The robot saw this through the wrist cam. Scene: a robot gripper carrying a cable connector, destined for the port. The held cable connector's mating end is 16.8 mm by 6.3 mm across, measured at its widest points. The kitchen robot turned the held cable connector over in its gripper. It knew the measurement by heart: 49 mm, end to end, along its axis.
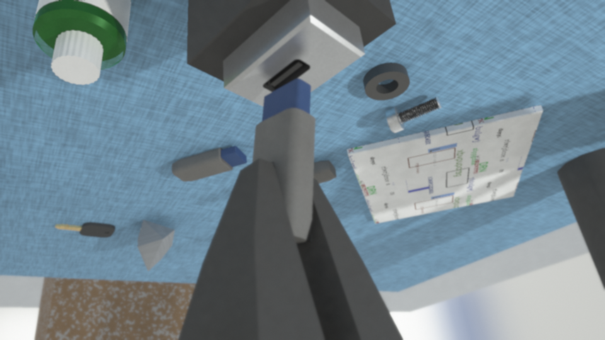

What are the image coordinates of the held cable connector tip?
(287, 91)

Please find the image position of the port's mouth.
(286, 76)

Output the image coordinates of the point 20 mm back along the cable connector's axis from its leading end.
(283, 147)

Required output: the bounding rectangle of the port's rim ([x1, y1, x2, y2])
[260, 57, 312, 94]

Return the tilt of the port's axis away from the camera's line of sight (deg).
50

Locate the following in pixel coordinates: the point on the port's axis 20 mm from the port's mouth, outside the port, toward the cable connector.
(291, 128)

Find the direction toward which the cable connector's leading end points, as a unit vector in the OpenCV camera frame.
[0.04, -0.92, 0.40]

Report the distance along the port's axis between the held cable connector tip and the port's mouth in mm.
6.0 mm

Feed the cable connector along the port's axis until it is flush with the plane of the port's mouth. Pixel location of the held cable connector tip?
(285, 76)

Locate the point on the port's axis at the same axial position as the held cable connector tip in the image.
(287, 91)

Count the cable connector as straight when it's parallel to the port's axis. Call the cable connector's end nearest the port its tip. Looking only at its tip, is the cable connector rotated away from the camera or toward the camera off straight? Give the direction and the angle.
Toward the camera, 5°

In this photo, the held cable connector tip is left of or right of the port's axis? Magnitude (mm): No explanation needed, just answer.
0.2 mm left

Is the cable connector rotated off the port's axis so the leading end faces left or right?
Right

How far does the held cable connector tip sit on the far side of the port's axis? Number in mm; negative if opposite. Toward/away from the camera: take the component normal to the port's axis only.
-0.1
